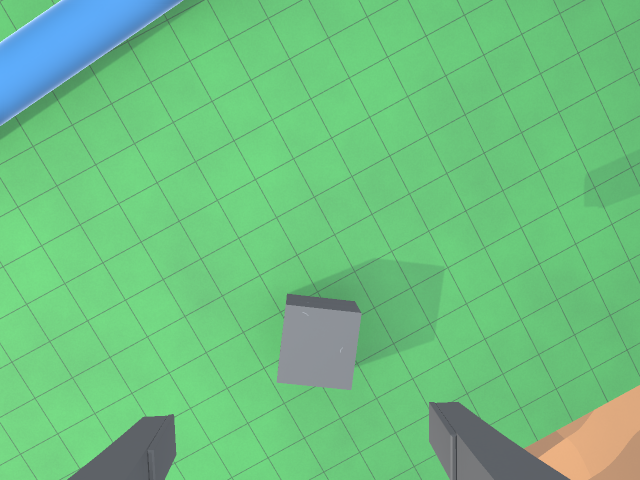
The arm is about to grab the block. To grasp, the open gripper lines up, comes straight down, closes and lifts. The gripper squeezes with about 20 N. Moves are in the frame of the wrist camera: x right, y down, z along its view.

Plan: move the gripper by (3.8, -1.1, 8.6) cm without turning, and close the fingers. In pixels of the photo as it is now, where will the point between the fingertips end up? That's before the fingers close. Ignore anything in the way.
(388, 333)

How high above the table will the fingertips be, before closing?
0.8 cm

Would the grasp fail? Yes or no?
Yes
